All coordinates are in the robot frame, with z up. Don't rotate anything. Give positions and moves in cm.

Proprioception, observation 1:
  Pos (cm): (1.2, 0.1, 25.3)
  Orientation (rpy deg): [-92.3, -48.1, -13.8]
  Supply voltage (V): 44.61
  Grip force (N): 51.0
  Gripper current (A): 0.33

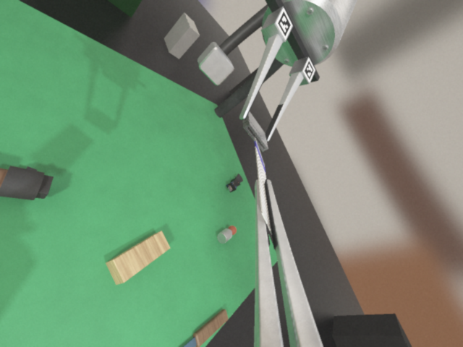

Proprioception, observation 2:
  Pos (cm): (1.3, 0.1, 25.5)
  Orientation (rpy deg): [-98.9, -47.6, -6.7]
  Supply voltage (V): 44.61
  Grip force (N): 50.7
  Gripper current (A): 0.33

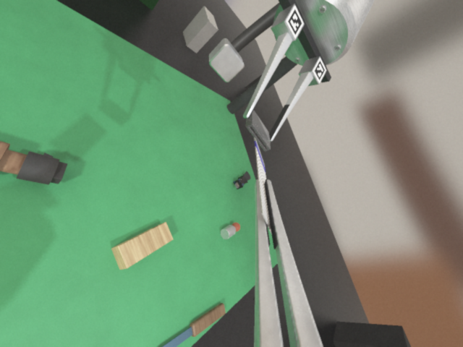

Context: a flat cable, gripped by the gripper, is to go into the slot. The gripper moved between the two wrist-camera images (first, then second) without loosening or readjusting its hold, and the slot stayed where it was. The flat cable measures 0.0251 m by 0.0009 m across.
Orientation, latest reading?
[-98.9, -47.6, -6.7]
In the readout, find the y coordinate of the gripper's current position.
0.1
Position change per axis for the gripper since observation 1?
(0.1, 0.0, 0.2)
